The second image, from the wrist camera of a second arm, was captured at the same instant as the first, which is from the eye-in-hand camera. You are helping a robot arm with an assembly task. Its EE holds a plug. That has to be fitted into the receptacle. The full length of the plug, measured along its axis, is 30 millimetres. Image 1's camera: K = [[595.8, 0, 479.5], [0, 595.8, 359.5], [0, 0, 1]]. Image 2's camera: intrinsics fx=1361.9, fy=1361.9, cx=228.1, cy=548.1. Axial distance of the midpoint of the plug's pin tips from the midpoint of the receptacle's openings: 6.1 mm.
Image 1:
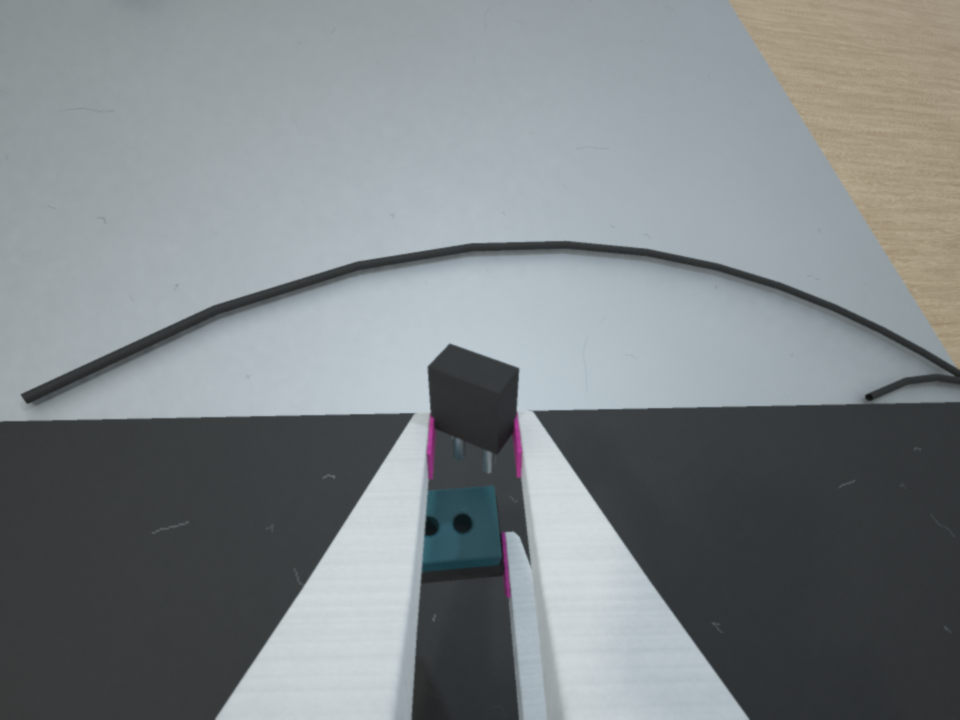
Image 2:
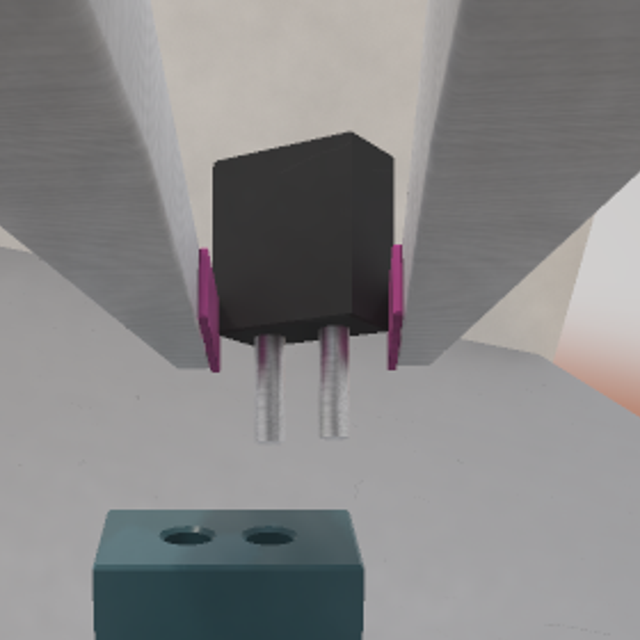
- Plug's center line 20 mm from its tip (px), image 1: x=473, y=401
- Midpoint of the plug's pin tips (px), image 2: x=301, y=440
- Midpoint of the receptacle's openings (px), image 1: x=445, y=524
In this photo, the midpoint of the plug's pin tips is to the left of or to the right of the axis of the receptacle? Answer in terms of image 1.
Right
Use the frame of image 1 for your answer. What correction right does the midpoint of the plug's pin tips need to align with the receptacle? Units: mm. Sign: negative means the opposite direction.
-6.5
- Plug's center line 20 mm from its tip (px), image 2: x=302, y=252
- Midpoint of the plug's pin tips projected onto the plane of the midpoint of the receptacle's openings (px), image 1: x=473, y=469
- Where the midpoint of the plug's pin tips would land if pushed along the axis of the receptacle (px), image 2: x=300, y=495
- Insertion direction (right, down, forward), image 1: [-0.03, 0.46, 0.89]
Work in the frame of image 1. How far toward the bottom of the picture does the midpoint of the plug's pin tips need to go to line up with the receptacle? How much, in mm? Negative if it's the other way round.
13.6
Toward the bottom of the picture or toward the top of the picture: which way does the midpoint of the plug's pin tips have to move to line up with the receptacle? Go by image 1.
Down
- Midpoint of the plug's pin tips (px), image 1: x=473, y=461
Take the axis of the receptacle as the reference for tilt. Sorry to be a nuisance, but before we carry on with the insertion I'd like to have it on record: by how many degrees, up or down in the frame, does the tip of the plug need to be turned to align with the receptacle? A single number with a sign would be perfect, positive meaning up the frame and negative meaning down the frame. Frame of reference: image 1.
+23°
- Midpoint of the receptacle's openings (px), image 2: x=228, y=535
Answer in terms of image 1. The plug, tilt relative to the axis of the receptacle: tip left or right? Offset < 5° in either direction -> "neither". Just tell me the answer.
neither
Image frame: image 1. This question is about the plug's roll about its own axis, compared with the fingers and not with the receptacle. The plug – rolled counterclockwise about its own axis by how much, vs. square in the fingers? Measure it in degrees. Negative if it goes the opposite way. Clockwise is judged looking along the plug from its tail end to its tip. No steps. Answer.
-30
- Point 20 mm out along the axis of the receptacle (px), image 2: x=228, y=332
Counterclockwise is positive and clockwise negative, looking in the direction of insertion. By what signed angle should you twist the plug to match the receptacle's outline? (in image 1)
+35°
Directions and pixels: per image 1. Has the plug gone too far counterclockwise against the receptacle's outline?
No
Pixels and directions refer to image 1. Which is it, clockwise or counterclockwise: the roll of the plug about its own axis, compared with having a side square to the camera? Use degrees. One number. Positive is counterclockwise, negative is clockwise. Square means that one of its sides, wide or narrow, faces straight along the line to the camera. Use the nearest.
-30
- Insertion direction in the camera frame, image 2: [0.00, 0.94, 0.34]
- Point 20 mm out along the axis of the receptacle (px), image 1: x=444, y=503
